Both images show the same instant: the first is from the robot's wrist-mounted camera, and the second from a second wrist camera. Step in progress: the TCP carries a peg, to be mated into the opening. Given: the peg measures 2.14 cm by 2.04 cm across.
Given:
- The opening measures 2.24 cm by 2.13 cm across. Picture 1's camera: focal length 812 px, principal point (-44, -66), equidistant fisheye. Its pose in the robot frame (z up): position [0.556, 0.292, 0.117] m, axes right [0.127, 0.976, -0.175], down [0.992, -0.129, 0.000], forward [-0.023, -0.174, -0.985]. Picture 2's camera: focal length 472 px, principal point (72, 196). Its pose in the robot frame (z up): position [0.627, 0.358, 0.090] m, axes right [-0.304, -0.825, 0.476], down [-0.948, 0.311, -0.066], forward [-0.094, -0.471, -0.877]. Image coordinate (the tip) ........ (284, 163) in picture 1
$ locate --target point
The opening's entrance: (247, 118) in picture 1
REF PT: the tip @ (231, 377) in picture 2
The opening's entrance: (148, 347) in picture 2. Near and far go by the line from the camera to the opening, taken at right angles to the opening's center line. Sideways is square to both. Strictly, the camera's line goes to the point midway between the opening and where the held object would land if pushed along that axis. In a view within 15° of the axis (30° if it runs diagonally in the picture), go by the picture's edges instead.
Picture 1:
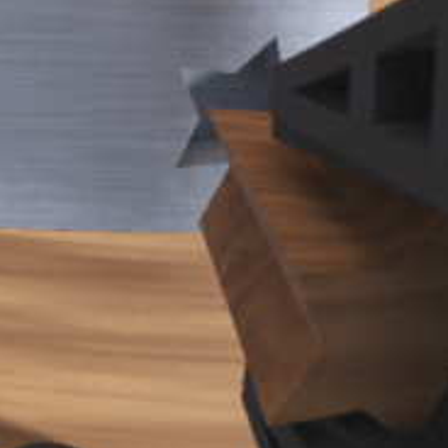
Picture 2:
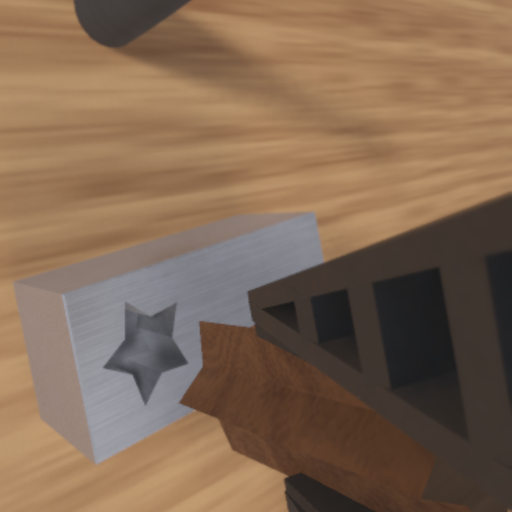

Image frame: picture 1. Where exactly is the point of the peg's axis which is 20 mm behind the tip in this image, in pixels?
(341, 246)
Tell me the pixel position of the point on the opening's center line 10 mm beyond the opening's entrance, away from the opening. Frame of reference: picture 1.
(260, 136)
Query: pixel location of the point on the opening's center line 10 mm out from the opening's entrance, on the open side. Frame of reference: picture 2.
(181, 359)
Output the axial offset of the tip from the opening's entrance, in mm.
22.5 mm
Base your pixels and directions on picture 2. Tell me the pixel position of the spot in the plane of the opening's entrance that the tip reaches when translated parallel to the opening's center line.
(148, 348)
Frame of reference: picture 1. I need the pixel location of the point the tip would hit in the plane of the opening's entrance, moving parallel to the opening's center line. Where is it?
(248, 118)
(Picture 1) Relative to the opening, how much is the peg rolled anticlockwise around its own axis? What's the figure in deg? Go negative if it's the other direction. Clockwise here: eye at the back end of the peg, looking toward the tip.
0
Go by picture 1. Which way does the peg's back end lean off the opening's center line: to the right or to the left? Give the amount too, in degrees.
Right, 3°
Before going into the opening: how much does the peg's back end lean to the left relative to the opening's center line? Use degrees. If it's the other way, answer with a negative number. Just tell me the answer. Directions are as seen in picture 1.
-3
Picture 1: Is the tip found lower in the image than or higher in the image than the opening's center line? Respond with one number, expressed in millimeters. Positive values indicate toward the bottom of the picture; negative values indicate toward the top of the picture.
0.0
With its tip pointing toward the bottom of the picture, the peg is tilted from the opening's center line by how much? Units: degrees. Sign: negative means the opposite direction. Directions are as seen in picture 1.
-6
